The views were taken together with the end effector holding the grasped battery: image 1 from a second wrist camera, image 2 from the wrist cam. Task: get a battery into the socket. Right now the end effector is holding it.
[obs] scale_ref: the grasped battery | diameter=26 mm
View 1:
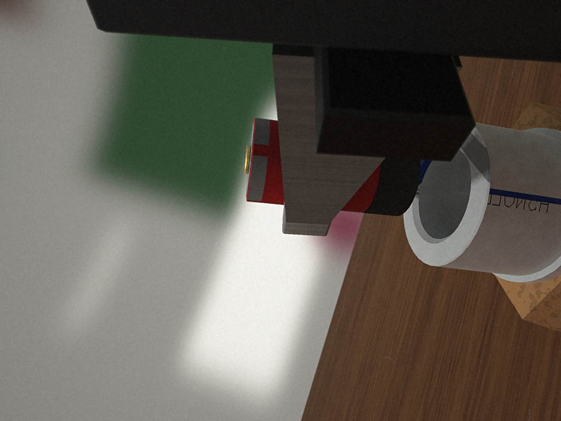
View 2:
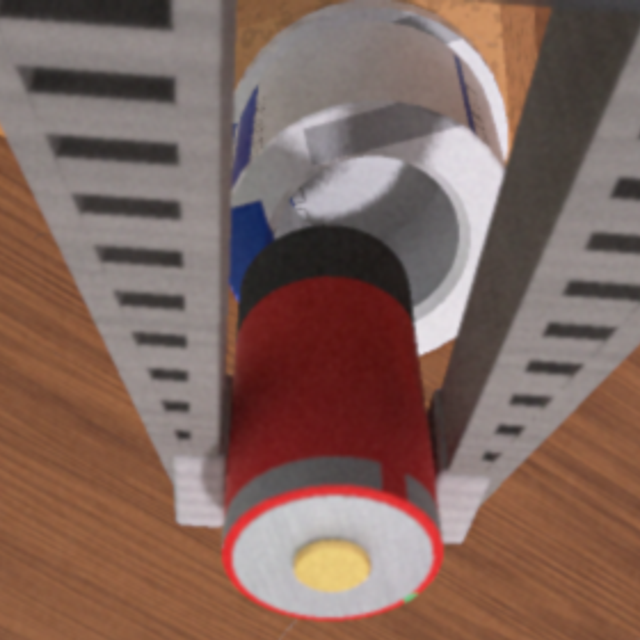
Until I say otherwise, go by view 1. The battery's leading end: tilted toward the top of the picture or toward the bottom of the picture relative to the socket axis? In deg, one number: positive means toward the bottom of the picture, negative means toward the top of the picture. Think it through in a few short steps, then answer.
Leading end at x=401, y=177
50 mm back along its center line: x=249, y=160
If it were straight, that would be at x=250, y=154
The difference has a component of 5.8 px toward the bottom of the picture
At about 3.23 px/mm, that's 5.8 / 3.23 = 1.8 mm
Its back end leans asin(1.8 / 50) = 2° that way, so its leading end points toward the top of the picture
Answer: -2
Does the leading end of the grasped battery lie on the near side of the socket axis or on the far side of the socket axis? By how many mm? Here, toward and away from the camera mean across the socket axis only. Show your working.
View 1: leading end at x=401, y=177, socket at x=437, y=193
View 2: leading end at x=324, y=300, socket at x=366, y=251
Let g be the gap along the axis, d the offset away from view 1's camera, and s the offset downward in view 1
s ≈ -3.4 mm
In view 1 it looks 11.8 mm out along the axis: 0.86 g + 0.5 d + 0.01 s = 11.8
In view 2 it looks -6.8 mm across the axis (right is positive): -0.77 d + 0.64 s = -6.8
Solving: g = 10.3 mm, d = 6.0 mm
Answer: 6.0 mm to the far side
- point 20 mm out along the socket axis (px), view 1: x=378, y=184
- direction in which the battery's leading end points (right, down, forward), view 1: [0.99, 0.10, 0.12]
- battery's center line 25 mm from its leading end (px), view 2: x=327, y=414
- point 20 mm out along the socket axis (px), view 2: x=370, y=329
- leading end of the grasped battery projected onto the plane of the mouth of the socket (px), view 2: x=324, y=262
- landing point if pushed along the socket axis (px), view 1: x=430, y=181
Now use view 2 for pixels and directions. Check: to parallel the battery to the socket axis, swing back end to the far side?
no
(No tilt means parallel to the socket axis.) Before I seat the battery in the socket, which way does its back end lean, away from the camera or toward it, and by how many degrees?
Away from the camera, by 2 degrees.
